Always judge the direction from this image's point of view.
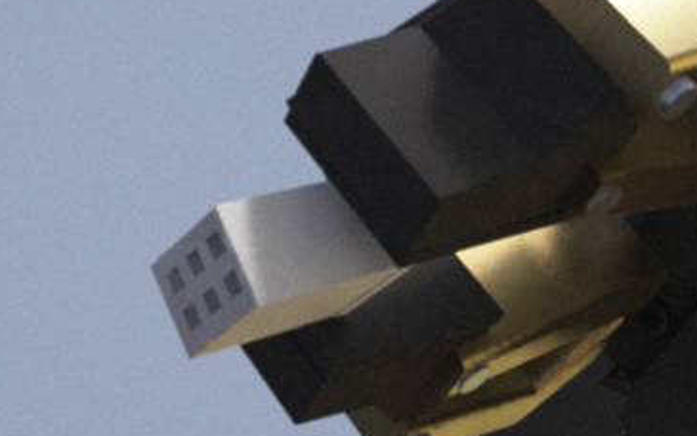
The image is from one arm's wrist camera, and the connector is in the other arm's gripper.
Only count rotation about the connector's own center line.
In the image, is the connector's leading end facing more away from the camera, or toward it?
toward
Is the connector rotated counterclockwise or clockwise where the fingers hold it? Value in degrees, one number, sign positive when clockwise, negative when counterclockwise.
17
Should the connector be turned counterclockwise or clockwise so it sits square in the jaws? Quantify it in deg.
counterclockwise, 17°
